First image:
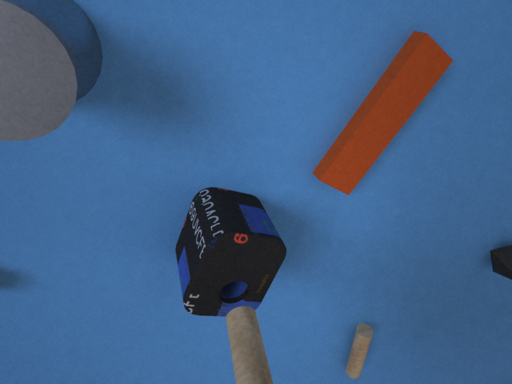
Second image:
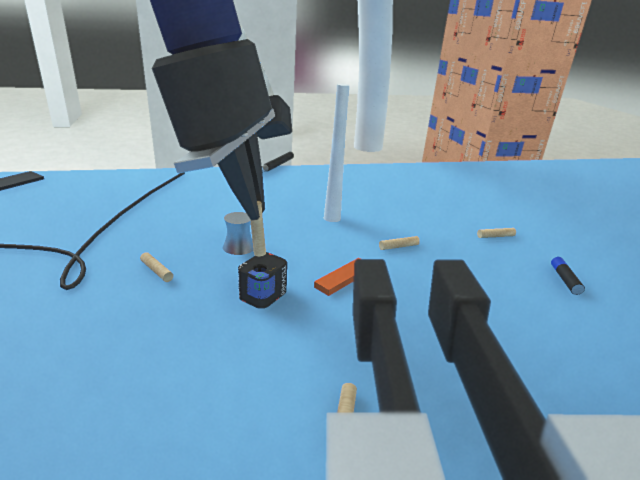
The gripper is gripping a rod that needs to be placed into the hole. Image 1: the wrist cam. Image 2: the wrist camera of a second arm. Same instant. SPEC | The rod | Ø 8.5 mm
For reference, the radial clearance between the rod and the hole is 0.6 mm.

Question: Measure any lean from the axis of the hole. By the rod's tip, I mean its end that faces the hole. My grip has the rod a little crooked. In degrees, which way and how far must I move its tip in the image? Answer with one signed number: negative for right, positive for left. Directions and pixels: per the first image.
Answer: 5°
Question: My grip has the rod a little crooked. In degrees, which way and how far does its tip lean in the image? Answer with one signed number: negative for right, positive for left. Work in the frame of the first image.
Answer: -5°
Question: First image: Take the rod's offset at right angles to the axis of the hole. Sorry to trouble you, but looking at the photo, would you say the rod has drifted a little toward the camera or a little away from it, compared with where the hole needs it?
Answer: toward
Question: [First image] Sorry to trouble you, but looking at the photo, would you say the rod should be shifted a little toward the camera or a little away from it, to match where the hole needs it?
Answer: away
